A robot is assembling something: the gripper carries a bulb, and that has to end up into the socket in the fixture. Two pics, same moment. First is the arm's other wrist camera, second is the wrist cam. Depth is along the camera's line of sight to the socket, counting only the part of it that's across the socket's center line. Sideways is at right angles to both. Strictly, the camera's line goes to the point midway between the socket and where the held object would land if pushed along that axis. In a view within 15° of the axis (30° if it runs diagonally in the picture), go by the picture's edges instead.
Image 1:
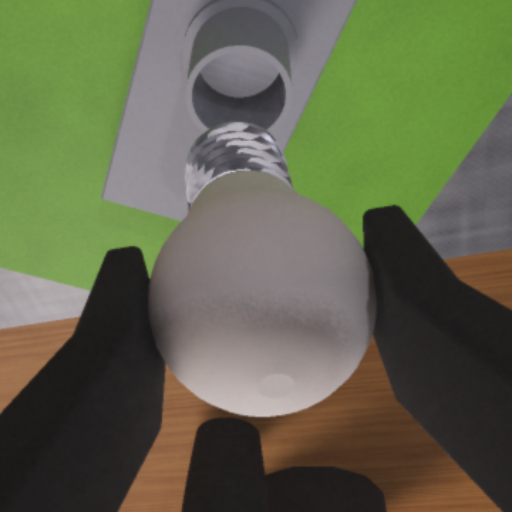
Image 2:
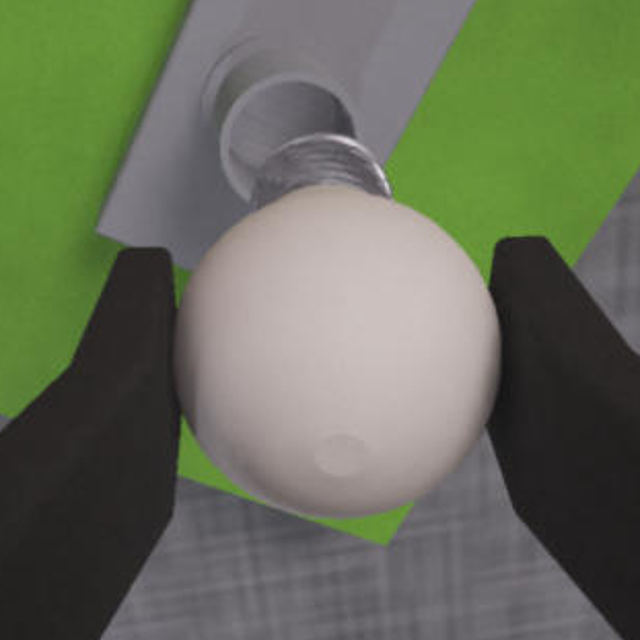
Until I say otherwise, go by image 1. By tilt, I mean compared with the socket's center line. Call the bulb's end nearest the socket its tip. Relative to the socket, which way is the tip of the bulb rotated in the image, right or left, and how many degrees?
Left, 6 degrees

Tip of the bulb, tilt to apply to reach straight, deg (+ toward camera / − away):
5°

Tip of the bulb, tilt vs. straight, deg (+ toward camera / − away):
-5°
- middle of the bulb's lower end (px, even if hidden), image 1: (234, 165)
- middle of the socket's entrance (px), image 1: (238, 97)
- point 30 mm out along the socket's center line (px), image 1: (235, 189)
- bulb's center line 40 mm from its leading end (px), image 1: (265, 327)
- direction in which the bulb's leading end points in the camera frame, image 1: [-0.04, -0.64, 0.77]
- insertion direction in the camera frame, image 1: [0.07, -0.70, 0.71]
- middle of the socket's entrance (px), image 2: (292, 145)
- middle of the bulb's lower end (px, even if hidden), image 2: (320, 196)
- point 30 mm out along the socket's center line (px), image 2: (327, 218)
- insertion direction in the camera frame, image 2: [-0.07, -0.45, 0.89]
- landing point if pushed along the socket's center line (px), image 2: (295, 144)
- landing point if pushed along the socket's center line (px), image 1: (236, 98)

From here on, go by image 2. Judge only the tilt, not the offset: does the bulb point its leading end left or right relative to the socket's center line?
right

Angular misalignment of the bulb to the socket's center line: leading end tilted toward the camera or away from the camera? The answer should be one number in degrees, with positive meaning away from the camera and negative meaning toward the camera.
0
